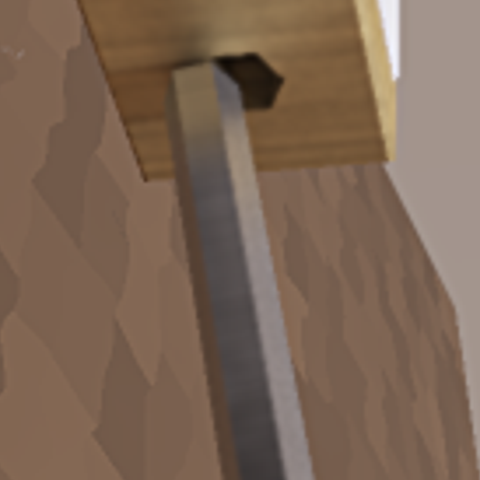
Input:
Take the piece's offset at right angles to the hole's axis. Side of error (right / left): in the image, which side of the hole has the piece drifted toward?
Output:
Left
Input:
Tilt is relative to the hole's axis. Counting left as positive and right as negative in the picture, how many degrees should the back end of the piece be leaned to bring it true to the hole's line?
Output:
9°
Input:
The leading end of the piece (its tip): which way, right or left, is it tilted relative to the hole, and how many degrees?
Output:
Left, 9°
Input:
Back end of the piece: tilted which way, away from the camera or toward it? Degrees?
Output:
Toward the camera, 9°
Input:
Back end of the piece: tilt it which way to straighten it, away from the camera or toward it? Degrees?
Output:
Away from the camera, 9°
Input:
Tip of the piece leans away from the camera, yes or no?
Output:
Yes
